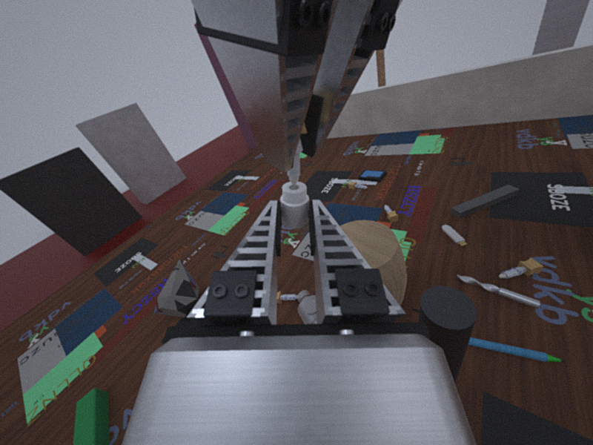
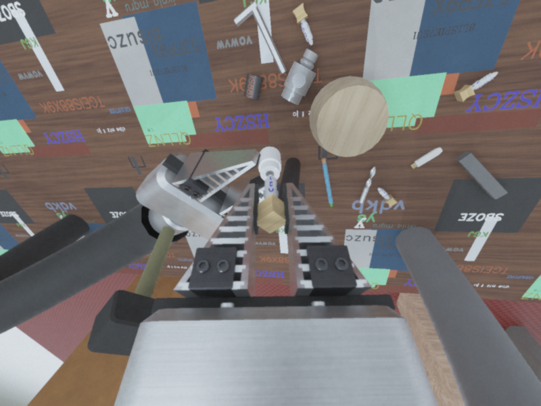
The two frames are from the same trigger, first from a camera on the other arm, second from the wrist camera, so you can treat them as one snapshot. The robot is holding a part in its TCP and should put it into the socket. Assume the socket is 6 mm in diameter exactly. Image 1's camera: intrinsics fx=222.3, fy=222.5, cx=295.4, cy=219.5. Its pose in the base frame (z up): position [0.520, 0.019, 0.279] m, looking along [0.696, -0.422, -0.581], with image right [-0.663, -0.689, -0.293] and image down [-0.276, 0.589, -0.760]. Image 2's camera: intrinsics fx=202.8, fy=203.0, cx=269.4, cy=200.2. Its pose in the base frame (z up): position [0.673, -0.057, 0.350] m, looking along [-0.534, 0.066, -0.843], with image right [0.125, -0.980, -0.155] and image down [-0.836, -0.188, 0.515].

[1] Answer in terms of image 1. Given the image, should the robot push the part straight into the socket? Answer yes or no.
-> Yes. It's lined up and straight, so slide it straight in.
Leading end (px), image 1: [294, 183]
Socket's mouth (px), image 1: [294, 187]
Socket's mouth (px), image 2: [270, 174]
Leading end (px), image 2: [270, 175]
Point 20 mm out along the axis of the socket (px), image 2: [270, 193]
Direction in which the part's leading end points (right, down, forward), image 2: [-0.01, -0.69, 0.72]
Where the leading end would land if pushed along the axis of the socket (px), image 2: [270, 173]
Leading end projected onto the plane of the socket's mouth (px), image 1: [294, 186]
